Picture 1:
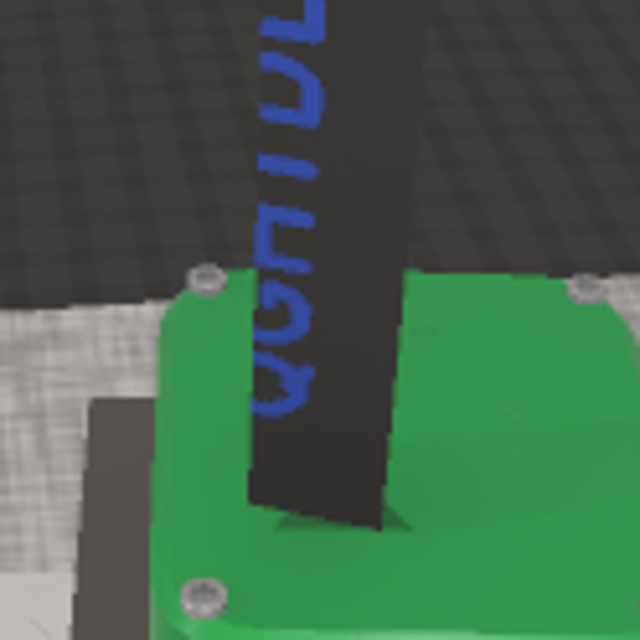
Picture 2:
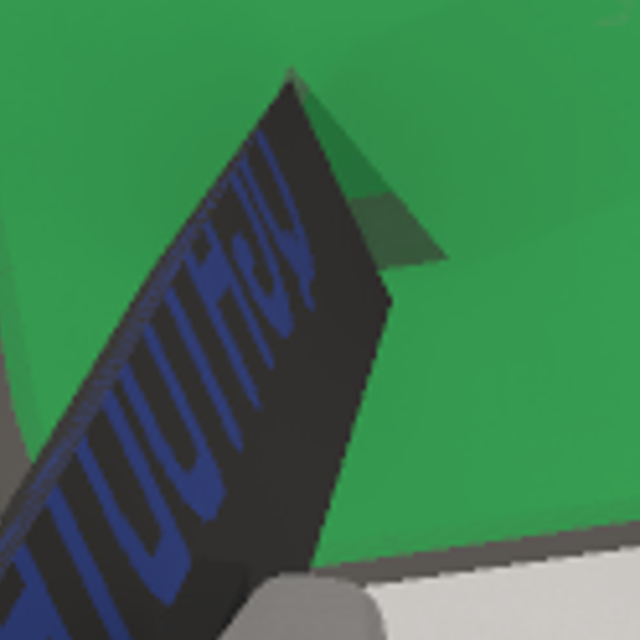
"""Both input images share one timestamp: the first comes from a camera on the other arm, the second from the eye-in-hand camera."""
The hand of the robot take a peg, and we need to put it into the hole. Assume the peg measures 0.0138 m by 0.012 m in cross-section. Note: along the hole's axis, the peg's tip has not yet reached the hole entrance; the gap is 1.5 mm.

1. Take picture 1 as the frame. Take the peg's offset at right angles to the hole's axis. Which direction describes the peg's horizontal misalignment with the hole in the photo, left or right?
Left
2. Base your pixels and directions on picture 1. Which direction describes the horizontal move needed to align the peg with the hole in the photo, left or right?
Right
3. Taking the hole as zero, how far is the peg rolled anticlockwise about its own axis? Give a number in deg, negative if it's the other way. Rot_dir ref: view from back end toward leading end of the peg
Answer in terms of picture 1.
-16
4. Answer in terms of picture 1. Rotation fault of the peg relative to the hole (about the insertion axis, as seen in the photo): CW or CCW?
CW
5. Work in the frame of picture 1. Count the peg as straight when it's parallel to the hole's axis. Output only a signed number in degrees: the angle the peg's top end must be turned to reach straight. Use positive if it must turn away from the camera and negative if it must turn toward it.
3
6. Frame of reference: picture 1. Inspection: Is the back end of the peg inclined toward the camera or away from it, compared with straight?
The back end is inclined 3° toward the camera.
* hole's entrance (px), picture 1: (341, 502)
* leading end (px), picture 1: (323, 491)
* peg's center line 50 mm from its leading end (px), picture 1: (350, 69)
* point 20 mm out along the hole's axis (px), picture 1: (352, 344)
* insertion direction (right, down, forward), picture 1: [0.02, 0.71, 0.70]
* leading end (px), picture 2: (276, 217)
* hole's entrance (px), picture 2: (314, 207)
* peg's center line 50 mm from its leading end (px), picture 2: (115, 548)
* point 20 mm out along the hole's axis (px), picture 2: (263, 287)
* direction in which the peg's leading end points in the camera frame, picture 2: [0.06, -0.13, 0.99]
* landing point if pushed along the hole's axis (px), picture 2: (280, 212)
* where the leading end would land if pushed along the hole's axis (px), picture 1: (322, 502)
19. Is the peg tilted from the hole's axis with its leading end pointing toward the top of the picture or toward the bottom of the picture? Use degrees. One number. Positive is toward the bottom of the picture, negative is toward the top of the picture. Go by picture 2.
-3
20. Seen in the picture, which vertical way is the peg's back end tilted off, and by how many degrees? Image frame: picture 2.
Down, 3°
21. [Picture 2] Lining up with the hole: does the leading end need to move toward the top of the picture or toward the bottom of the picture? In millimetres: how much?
up, 0.3 mm
